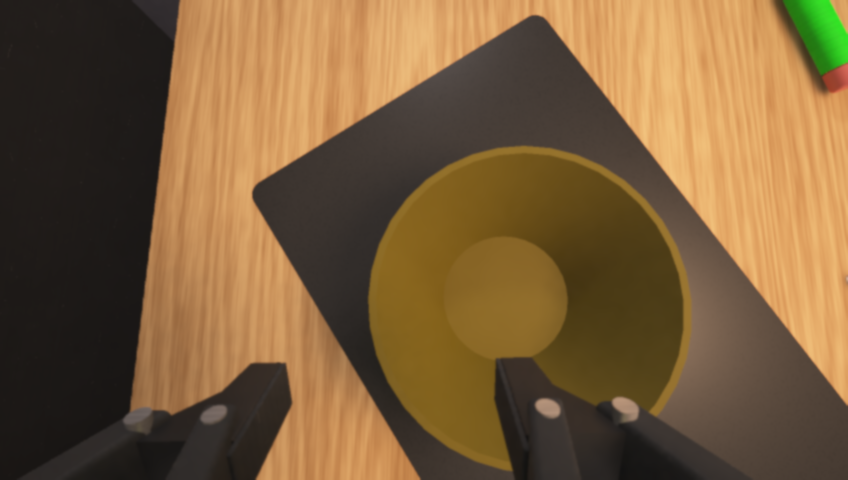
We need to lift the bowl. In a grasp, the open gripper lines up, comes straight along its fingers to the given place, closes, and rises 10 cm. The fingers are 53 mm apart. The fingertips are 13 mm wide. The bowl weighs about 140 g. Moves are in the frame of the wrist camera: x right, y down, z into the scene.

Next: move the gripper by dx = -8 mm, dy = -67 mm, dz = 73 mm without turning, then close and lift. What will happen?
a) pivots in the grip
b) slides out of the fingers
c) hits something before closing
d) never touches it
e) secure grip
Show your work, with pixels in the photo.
Open fingertips: (330, 175) and (445, 172)
Their height above the table: 60 mm
Way in: clear.
Between the pads: nothing. They close 4 mm short of it.
Answer: d

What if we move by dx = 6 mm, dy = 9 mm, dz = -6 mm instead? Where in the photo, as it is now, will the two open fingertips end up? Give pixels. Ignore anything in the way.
(305, 430) and (523, 426)

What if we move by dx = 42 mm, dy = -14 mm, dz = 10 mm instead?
(449, 319) and (634, 315)

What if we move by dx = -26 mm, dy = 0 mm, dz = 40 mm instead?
(258, 340) and (401, 337)

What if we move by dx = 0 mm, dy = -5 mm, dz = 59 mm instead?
(341, 317) and (467, 314)

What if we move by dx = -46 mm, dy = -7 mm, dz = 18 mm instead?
(162, 338) and (334, 334)

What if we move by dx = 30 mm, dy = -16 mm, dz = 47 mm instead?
(411, 294) and (548, 291)
